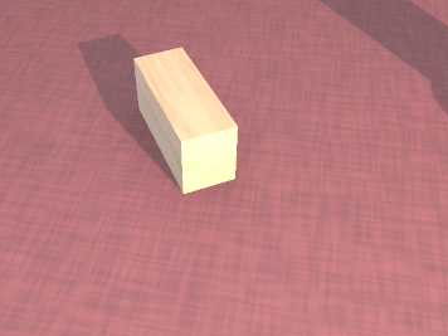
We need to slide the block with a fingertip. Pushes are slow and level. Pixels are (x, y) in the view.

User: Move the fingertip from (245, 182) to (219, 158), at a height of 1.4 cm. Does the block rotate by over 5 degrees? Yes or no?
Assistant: No
